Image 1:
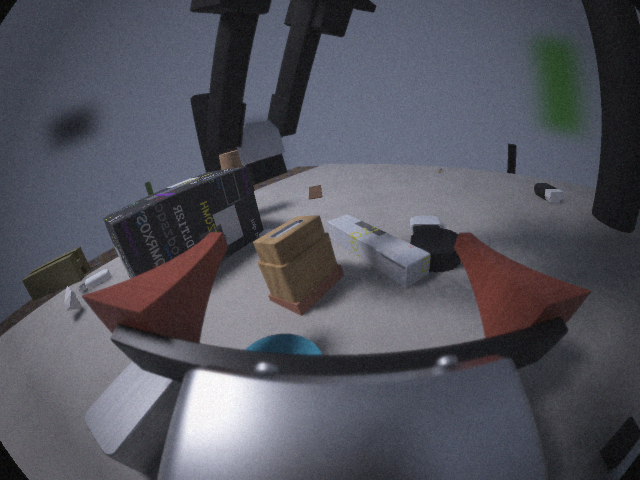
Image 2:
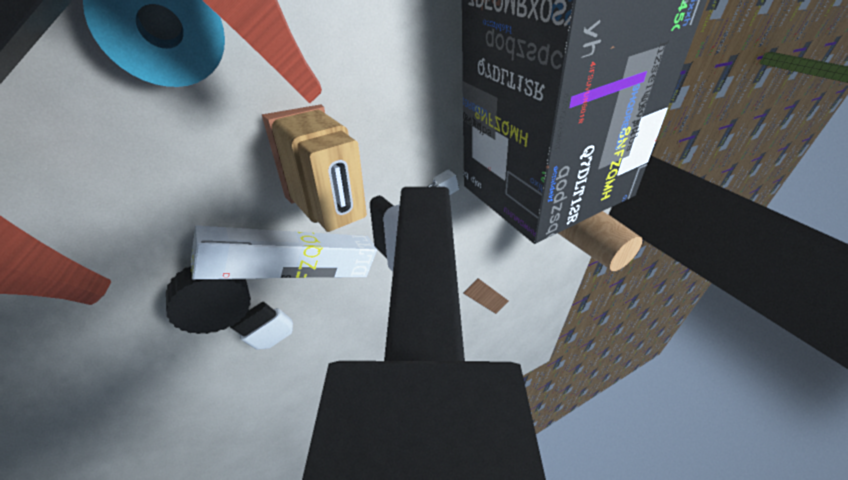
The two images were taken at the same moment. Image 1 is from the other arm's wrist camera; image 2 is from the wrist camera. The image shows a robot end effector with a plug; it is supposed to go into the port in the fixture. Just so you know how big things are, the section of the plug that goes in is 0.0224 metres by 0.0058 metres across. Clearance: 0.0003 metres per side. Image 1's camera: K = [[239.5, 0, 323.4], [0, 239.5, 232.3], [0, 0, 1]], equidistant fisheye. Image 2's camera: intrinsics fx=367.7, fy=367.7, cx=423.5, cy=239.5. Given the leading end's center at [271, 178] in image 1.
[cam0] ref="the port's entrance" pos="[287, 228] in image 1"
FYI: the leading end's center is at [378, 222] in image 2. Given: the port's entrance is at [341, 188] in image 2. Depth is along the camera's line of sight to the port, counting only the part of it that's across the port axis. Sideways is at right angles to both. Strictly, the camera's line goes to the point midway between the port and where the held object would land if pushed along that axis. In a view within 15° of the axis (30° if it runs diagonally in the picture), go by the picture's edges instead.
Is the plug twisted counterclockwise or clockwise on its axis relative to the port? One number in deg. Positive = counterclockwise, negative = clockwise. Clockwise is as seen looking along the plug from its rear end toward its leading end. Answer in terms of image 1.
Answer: 0.0
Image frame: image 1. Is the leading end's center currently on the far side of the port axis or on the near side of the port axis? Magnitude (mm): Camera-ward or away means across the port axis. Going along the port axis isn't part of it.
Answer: 0 mm
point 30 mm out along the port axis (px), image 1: [270, 175]
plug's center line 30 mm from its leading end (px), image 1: [254, 124]
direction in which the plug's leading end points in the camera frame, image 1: [0.27, 0.90, 0.34]
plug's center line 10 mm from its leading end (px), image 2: [393, 236]
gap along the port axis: 29 mm
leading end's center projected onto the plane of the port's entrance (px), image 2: [341, 188]
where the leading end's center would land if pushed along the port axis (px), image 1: [287, 228]
